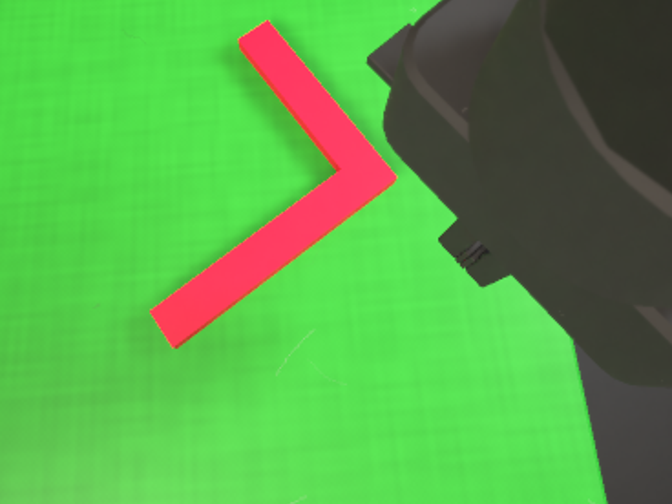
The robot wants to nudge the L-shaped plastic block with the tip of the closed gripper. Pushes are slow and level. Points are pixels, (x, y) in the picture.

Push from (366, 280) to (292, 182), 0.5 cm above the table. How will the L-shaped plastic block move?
It slides along with almost no turn.
